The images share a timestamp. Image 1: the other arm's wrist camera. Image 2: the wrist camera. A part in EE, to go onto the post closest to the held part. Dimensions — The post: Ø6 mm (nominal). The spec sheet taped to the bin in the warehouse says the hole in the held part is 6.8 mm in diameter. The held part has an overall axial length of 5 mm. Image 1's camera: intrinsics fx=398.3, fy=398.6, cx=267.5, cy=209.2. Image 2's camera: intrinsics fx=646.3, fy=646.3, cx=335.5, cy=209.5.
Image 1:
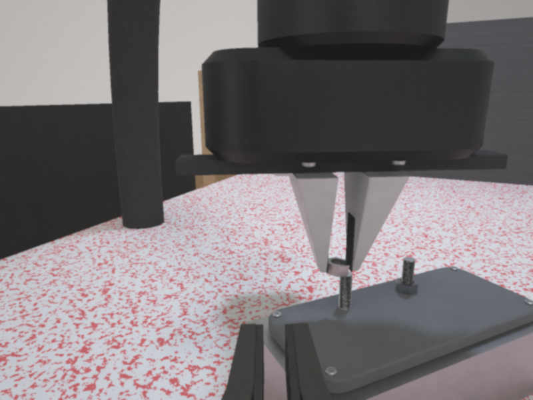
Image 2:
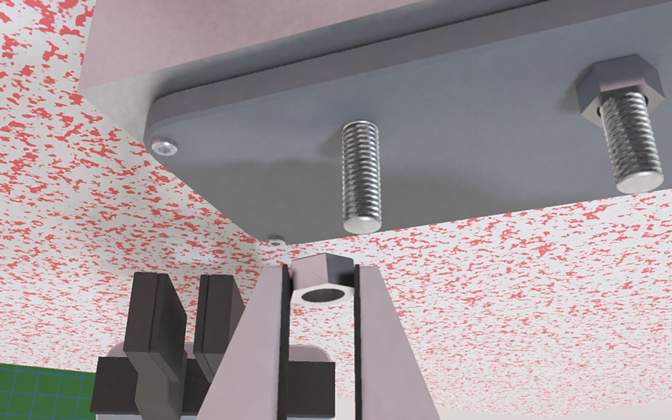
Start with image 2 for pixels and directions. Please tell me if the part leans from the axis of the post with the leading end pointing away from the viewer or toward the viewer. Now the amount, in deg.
0°

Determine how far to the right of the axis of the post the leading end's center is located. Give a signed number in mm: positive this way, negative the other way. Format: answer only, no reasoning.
-6

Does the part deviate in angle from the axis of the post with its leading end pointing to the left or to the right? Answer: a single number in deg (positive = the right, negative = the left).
-5

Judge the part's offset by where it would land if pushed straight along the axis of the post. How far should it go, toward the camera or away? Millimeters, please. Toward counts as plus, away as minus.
+6 mm

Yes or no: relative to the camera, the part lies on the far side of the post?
Yes
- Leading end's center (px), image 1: [336, 272]
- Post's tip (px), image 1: [346, 273]
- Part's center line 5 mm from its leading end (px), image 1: [337, 261]
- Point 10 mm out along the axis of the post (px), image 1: [347, 253]
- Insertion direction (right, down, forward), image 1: [0.00, 0.96, 0.28]
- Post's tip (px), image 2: [362, 226]
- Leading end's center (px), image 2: [320, 264]
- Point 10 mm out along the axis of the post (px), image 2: [363, 289]
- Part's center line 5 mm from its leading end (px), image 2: [323, 295]
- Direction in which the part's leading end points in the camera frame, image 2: [-0.09, -0.90, 0.43]
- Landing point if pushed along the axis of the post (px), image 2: [320, 242]
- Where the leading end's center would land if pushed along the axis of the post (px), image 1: [336, 280]
